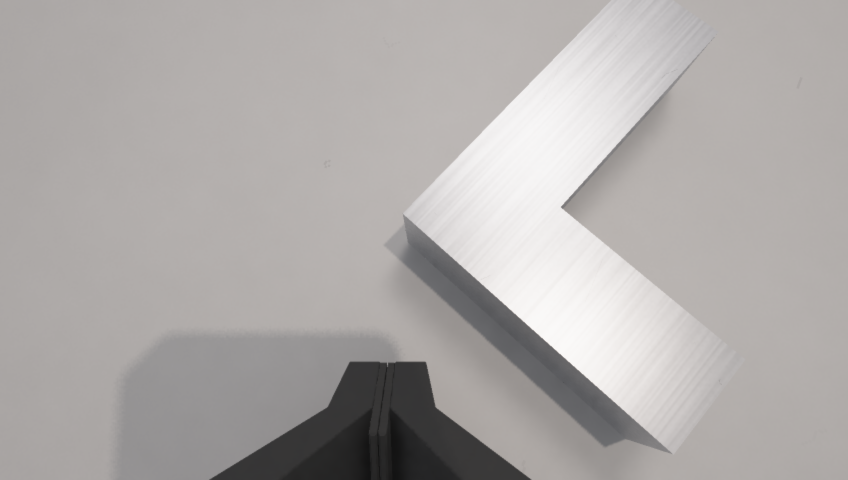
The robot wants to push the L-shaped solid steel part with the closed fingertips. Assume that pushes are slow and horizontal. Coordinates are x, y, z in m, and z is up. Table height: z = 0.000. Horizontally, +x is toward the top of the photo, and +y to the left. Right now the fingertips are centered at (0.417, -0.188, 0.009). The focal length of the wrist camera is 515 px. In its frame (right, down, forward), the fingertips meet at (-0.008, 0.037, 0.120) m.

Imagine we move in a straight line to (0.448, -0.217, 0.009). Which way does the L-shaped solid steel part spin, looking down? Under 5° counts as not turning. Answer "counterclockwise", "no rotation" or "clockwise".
no rotation

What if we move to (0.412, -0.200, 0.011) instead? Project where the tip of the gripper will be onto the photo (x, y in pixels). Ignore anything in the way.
(440, 423)
